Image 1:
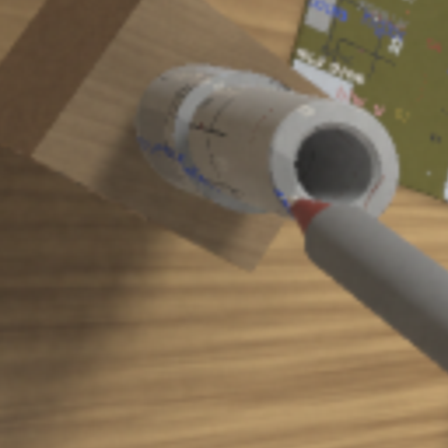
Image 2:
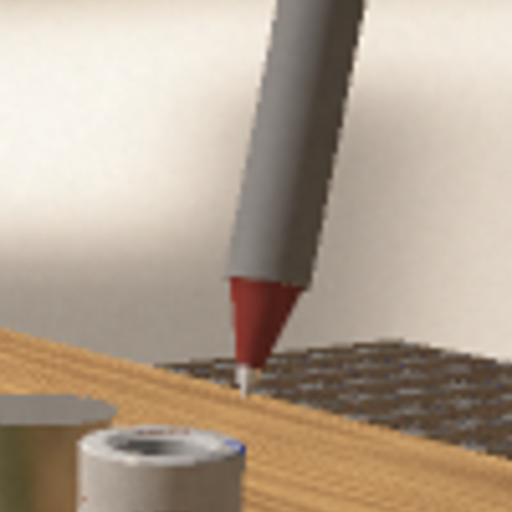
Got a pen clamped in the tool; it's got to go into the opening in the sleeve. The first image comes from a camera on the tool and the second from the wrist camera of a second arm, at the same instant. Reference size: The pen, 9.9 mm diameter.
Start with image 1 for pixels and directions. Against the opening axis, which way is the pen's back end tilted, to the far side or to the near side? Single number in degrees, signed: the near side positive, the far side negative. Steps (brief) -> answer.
Leading end at (289, 198)
30 mm back along its center line: (411, 292)
If it were straight, that would be at (399, 236)
The difference has a component of 30.6 px to the far side
At about 7.6 px/mm, that's 30.6 / 7.6 = 4.0 mm
Its back end leans asin(4.0 / 30) = 8° that way, so its leading end points to the near side
Answer: -8
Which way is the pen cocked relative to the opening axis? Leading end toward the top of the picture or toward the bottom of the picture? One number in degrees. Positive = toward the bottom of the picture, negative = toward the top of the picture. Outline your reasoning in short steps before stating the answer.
Leading end at (289, 198)
30 mm back along its center line: (411, 292)
If it were straight, that would be at (399, 236)
The difference has a component of 51.2 px toward the bottom of the picture
At about 8.06 px/mm, that's 51.2 / 8.06 = 6.4 mm
Its back end leans asin(6.4 / 30) = 12° that way, so its leading end points toward the top of the picture
Answer: -12
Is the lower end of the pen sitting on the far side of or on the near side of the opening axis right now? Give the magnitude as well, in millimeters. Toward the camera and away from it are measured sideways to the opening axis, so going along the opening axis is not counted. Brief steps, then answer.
Image 1: leading end at (289, 198), opening at (338, 168)
Image 2: leading end at (244, 396), opening at (161, 442)
Let g be the gap along the axis, d the offset away from image 1's camera, and s the offset downward in image 1
s ≈ 6.4 mm
In image 1 it looks -5.1 mm out along the axis: 0.43 g + 0.9 d - 0.04 s = -5.1
In image 2 it looks 5.8 mm out along the axis: 0.97 g + 0.21 d + 0.09 s = 5.8
Solving: g = 7.3 mm, d = -8.9 mm
Answer: near side, 8.9 mm
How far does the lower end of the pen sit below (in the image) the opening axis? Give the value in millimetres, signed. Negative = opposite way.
6.4
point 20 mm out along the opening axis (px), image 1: (405, 187)
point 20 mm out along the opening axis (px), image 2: (168, 282)
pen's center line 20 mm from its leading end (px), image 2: (277, 228)
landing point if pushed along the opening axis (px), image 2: (241, 456)
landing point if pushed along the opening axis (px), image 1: (267, 190)
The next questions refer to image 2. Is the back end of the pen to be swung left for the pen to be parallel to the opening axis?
yes
